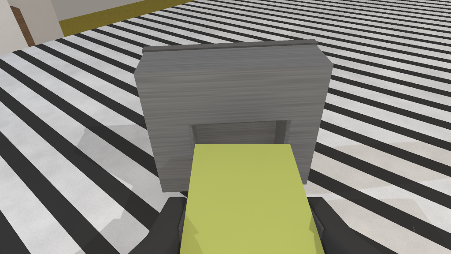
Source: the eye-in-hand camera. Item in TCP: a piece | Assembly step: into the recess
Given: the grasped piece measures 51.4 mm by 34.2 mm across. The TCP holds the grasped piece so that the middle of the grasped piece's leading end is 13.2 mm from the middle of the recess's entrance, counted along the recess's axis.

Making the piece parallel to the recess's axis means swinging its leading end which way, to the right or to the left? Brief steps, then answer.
Leading end at (241, 166)
50 mm back along its center line: (247, 245)
If it were straight, that would be at (252, 246)
The difference has a component of 5.2 px to the left
At about 2.31 px/mm, that's 5.2 / 2.31 = 2.3 mm
Its back end leans asin(2.3 / 50) = 3° that way, so its leading end points to the right
Answer: left

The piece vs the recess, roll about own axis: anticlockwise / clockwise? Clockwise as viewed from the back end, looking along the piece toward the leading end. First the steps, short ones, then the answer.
Across its leading end, its midline runs from (198, 166) to (283, 166)
Matched to the recess, that would run from (198, 166) to (284, 165)
So it's rolled about 2° clockwise
Answer: clockwise

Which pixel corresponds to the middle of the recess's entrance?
(239, 150)

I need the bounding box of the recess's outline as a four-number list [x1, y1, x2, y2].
[191, 122, 287, 174]

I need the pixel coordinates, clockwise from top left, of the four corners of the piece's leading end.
(197, 144), (287, 144), (280, 185), (200, 185)

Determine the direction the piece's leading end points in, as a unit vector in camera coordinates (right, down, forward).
[0.00, -0.58, 0.82]

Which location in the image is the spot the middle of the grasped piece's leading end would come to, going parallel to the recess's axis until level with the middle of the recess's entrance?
(239, 151)
